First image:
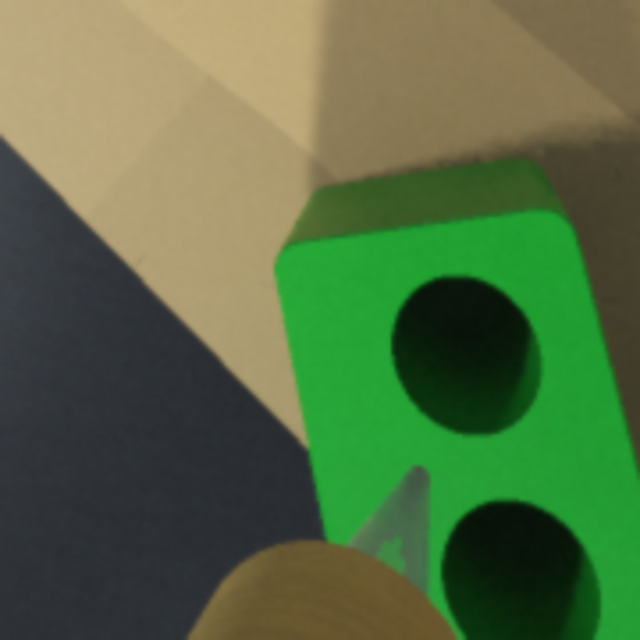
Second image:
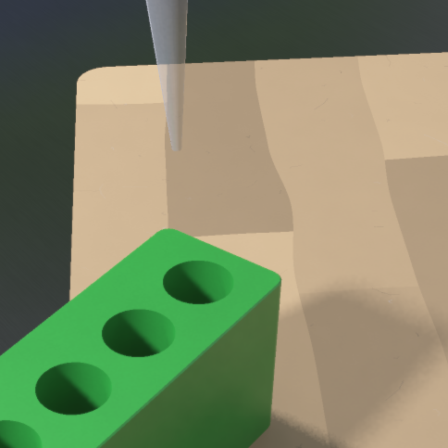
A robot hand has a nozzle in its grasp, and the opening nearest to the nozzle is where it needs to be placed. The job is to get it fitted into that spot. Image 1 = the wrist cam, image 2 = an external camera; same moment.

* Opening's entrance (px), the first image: x=465, y=354
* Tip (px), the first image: x=418, y=478
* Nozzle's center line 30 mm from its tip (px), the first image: x=379, y=591
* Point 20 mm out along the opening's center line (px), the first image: x=469, y=397
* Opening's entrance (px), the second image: x=198, y=281
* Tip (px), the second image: x=176, y=148
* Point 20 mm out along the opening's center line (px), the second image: x=199, y=220
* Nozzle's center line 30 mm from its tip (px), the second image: x=169, y=34
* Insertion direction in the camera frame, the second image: [0.08, 0.76, 0.65]
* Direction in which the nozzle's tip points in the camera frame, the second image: [0.13, 0.80, 0.58]
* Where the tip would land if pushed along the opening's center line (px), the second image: x=175, y=276
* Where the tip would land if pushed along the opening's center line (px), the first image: x=421, y=374

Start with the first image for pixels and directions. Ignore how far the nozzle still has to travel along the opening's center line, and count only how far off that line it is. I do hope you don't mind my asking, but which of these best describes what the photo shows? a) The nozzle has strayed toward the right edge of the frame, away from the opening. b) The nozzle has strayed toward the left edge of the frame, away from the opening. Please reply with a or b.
b

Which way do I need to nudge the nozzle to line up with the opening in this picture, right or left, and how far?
Right, 6 mm

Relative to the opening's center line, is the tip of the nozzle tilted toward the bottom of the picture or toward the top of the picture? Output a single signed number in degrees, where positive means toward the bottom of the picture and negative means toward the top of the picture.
0

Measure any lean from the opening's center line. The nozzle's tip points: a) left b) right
b

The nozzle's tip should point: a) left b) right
a

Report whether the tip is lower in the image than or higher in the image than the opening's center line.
Lower

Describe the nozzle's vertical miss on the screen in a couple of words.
Too far down
